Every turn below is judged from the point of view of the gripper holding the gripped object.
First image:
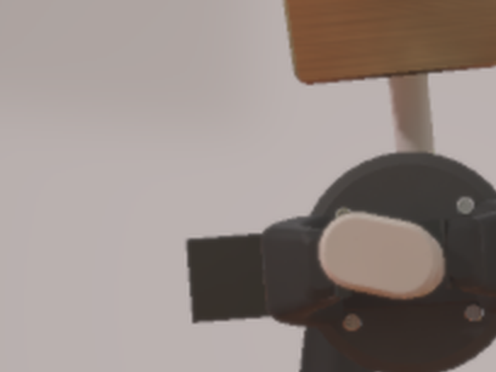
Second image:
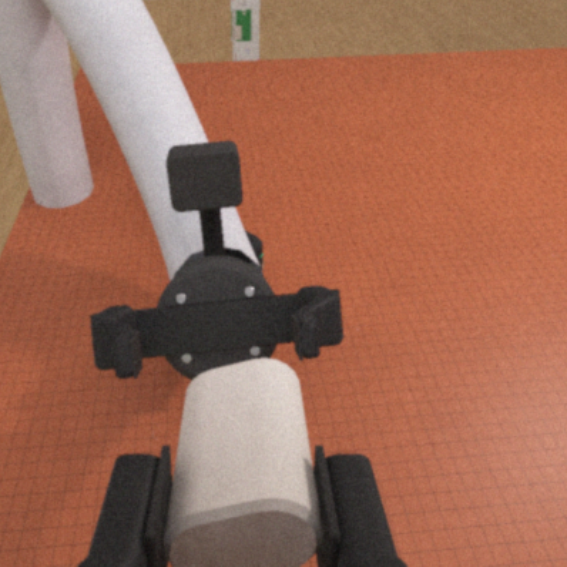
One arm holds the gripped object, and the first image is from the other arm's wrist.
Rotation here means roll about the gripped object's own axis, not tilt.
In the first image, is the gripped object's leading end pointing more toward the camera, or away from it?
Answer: toward

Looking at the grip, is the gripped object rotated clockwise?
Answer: no

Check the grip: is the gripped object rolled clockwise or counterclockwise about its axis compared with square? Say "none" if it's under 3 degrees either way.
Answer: counterclockwise
